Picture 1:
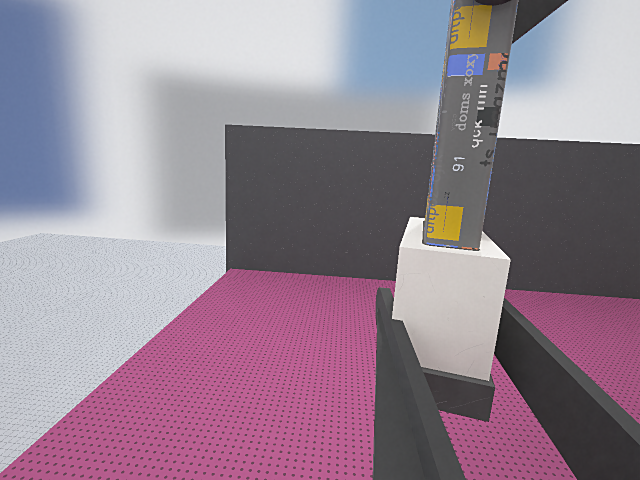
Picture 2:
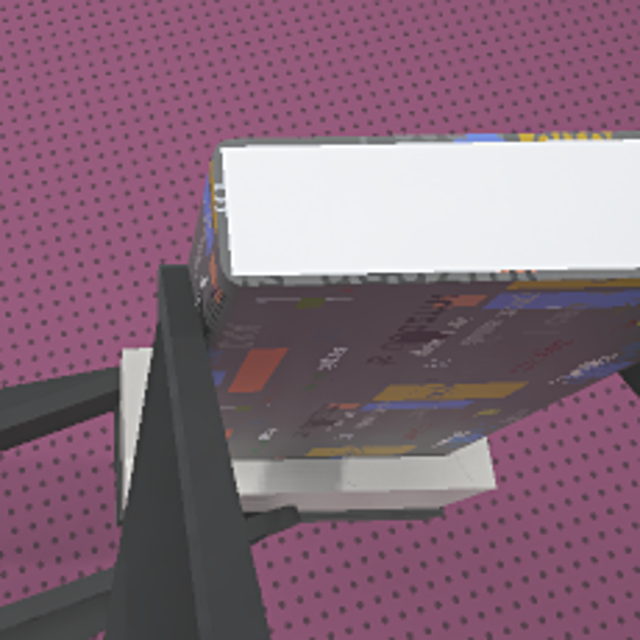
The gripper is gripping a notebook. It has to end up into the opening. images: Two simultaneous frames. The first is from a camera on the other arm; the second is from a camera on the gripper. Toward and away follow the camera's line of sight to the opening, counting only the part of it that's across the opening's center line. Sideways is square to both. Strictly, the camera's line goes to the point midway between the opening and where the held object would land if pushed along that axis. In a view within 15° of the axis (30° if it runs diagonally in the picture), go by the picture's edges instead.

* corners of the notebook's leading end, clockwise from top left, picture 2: (157, 381), (444, 374), (458, 454), (161, 461)
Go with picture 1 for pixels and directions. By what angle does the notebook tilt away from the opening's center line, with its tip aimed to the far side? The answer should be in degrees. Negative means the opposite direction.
0
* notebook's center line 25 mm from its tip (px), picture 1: (455, 162)
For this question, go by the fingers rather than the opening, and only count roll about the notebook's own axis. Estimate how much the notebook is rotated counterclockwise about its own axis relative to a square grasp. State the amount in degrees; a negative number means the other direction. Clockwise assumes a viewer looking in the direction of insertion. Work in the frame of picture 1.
0
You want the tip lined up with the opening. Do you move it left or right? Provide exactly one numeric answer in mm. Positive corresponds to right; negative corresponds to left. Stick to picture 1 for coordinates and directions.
-0.2
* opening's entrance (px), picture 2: (303, 416)
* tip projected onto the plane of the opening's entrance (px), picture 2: (305, 417)
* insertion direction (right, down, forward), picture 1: [-0.06, 0.98, 0.21]
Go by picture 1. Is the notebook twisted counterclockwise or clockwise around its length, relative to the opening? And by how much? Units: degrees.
0°
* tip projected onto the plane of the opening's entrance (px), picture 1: (446, 231)
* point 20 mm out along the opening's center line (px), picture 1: (452, 177)
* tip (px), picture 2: (305, 417)
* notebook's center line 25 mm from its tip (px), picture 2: (332, 389)
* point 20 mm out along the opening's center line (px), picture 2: (324, 394)
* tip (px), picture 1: (446, 231)
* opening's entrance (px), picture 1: (445, 232)
